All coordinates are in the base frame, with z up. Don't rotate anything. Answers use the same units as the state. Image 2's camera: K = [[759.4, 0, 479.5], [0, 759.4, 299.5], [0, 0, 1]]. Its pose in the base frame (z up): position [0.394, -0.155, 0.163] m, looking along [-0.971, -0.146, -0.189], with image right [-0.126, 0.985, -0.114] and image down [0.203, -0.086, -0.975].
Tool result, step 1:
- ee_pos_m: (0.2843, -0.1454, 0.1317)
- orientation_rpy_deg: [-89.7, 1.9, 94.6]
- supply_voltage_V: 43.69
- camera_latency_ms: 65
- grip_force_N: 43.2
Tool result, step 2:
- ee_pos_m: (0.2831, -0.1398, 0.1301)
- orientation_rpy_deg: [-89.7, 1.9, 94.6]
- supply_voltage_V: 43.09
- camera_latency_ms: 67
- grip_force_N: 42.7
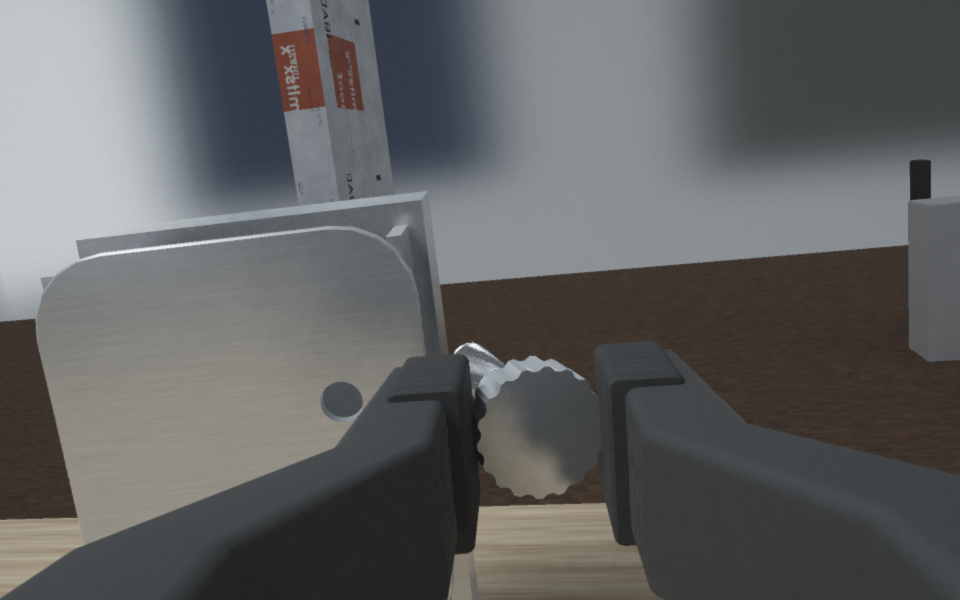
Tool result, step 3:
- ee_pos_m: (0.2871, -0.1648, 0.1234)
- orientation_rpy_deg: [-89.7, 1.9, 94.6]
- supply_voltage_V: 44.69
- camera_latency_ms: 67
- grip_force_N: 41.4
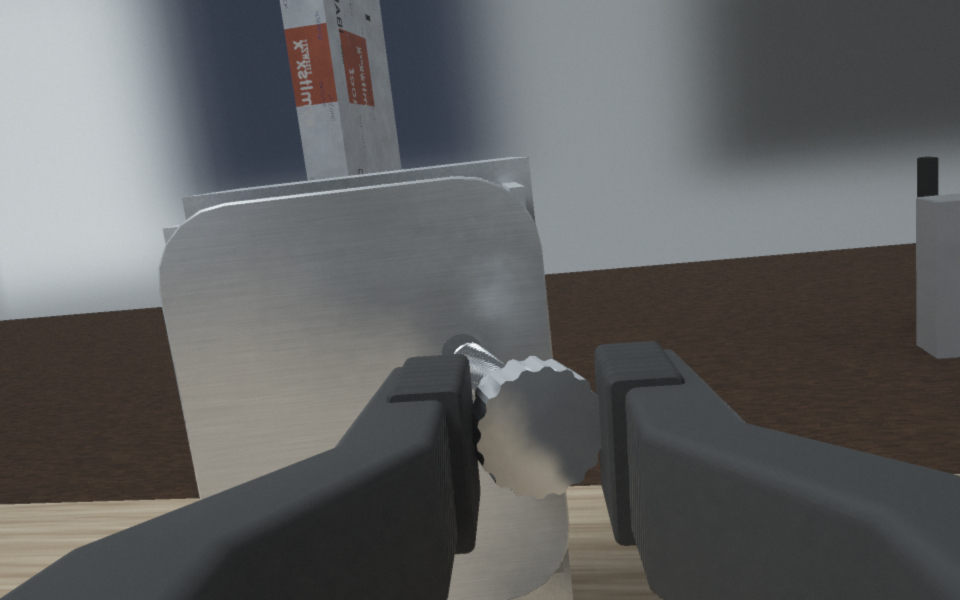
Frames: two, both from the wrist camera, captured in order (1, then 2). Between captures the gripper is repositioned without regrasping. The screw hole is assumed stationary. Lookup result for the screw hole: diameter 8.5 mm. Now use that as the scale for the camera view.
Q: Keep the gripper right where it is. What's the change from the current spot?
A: (0.0000, 0.0000, 0.0000)
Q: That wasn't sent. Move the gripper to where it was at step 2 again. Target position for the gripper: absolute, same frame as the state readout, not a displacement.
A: (0.2831, -0.1398, 0.1301)
